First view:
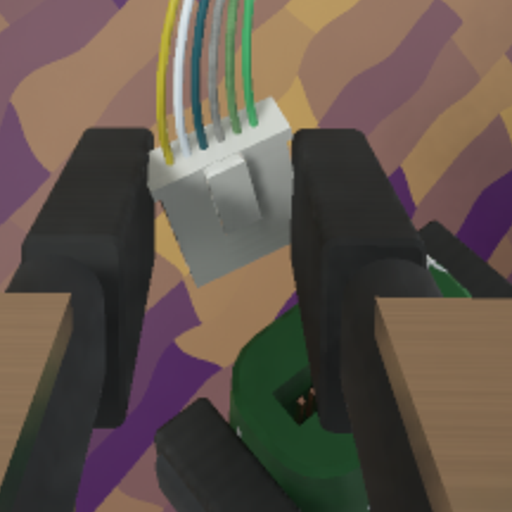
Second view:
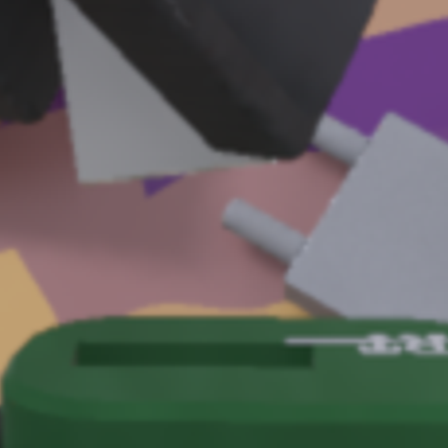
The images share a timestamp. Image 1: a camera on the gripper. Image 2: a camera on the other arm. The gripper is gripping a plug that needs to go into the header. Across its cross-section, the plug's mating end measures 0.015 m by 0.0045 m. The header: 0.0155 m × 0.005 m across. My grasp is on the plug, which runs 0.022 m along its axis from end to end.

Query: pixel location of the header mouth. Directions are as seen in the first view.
(333, 371)
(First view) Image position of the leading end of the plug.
(245, 248)
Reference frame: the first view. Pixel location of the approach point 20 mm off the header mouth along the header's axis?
(351, 293)
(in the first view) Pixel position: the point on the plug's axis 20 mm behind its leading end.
(215, 153)
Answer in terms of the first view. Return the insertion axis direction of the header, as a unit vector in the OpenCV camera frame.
[0.01, 0.66, 0.75]
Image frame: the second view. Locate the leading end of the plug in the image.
(186, 171)
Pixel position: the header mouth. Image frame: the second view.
(193, 354)
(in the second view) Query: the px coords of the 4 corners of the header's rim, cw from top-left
(78, 341), (312, 343), (314, 367), (69, 365)
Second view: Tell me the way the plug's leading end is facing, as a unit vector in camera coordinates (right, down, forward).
[0.13, 0.99, 0.09]
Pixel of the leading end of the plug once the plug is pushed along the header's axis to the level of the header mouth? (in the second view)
(187, 288)
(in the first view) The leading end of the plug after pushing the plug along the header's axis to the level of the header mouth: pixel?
(243, 282)
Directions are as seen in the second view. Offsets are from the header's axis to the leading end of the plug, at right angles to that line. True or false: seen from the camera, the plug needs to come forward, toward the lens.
True
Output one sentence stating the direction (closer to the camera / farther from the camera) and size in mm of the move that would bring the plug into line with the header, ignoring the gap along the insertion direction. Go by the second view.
Move it 16 mm closer to the camera.
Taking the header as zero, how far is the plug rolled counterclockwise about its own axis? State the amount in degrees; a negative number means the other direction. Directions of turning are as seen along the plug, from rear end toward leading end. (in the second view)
-15
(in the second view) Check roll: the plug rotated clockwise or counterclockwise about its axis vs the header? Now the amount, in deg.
clockwise, 15°
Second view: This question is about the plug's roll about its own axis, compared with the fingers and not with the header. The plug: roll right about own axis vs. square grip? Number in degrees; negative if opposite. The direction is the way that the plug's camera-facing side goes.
23
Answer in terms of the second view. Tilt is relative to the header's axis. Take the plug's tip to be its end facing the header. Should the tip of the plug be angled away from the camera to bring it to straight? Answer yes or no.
yes
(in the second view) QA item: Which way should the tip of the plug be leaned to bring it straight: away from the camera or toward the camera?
The tip should be leaned 9° away from the camera.
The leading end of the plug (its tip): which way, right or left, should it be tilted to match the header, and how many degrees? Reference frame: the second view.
Left, 8°
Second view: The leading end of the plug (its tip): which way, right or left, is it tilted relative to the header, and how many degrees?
Right, 8°
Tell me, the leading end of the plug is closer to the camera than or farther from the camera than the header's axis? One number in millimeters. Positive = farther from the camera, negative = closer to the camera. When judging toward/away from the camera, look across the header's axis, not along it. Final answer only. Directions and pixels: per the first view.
10
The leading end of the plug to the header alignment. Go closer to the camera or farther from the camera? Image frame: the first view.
closer
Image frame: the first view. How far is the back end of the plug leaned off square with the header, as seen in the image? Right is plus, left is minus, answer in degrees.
-11°
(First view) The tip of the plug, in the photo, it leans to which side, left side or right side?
right
